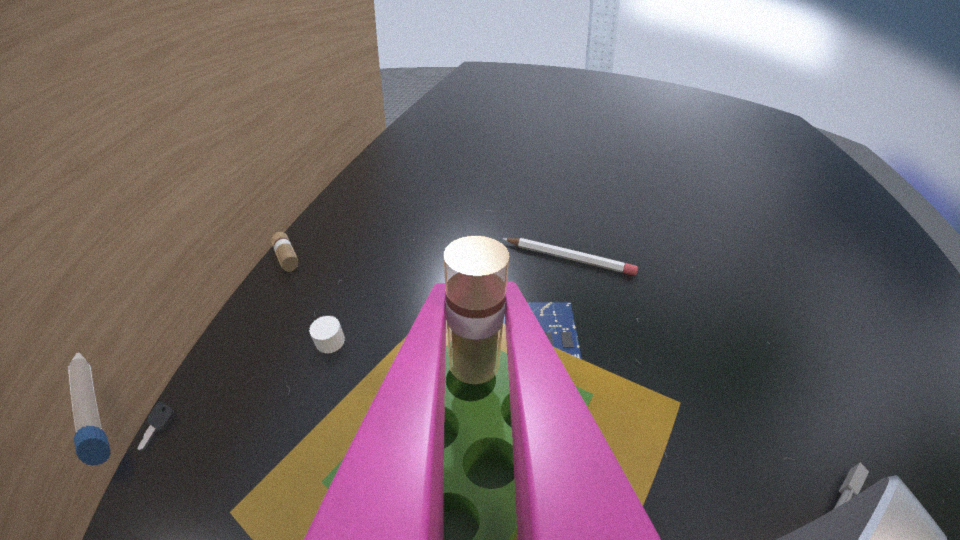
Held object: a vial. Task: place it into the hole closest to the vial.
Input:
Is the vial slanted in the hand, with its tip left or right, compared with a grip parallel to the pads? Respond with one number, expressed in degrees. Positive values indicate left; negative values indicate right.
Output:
2
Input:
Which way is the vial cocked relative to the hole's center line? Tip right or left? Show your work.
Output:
Tip at (474,365)
30 mm back along its center line: (475,302)
If it were straight, that would be at (472,304)
The difference has a component of 3.0 px right
At about 3.49 px/mm, that's 3.0 / 3.49 = 0.9 mm
Its tail end leans asin(0.9 / 30) = 2° that way, so its tip points left
Answer: left
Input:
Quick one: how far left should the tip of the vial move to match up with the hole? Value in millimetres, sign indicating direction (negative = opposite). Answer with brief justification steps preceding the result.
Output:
Tip at (474,365), hole at (470,379)
Gap along the axis ≈ 9.0 mm
Pushed straight in, it lands at (474,379)
Its miss has a component of 3.7 px right
Scale that way ≈ 2.79 px/mm
Offset = 3.7 / 2.79 = 1.3 mm
Answer: 1.3
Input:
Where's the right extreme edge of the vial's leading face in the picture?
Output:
(496,364)
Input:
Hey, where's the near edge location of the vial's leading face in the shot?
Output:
(474,383)
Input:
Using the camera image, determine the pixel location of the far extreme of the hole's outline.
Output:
(470,359)
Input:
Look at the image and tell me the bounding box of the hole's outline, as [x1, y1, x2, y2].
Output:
[445, 359, 495, 401]
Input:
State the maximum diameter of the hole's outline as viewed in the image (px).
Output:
50 px
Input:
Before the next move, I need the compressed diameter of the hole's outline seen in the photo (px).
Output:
41 px
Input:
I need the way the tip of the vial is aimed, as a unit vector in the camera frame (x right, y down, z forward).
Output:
[-0.02, 0.77, 0.63]
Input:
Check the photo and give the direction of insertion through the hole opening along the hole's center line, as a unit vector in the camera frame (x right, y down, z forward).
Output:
[0.00, 0.76, 0.65]
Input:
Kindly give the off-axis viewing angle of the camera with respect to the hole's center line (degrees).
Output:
33 deg
